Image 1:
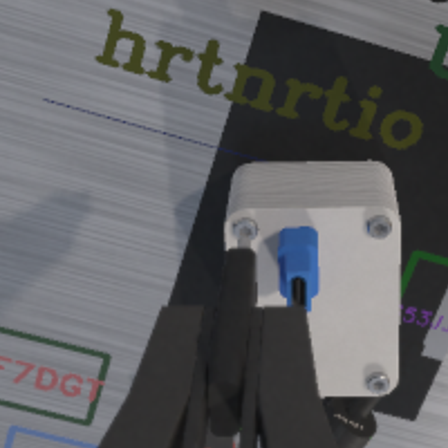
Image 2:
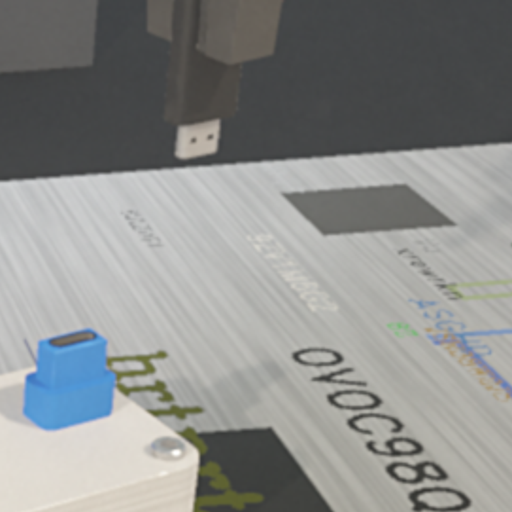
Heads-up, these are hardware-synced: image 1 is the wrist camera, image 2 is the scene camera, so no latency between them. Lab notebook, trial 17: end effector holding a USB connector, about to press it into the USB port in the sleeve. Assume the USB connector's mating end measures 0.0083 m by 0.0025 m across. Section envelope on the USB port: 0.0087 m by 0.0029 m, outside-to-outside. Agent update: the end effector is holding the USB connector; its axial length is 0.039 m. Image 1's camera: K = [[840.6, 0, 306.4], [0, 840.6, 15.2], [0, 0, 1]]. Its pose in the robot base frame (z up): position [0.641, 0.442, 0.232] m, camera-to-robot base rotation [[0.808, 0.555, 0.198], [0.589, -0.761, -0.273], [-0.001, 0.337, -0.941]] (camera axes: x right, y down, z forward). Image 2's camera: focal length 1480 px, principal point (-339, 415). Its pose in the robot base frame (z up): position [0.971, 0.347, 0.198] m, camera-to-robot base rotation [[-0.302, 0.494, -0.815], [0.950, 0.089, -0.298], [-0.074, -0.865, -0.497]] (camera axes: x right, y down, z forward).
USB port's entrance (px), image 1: (298, 293)
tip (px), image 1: (244, 253)
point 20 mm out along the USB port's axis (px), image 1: (297, 353)
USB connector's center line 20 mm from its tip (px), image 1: (235, 323)
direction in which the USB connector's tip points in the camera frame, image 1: [0.01, -0.34, 0.94]
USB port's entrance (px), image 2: (72, 339)
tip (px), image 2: (196, 153)
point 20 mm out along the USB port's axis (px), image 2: (79, 240)
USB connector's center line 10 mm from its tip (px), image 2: (201, 102)
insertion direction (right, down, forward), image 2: [0.07, 0.86, 0.50]
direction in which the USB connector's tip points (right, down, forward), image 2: [0.08, 0.87, 0.49]
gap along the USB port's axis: 27.3 mm
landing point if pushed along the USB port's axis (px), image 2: (181, 286)
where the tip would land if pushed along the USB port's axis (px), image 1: (253, 179)
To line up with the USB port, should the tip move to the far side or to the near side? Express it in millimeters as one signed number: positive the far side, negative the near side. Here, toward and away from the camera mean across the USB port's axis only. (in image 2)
-26.1
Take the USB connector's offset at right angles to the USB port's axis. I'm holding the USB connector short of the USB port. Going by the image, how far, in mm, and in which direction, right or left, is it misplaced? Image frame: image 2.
19.0 mm, right
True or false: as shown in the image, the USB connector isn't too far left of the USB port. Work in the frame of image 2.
True
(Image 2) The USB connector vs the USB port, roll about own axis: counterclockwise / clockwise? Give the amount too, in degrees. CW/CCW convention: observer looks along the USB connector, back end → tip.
1° clockwise
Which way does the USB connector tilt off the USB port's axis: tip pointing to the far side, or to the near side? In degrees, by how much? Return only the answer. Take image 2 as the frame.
0°
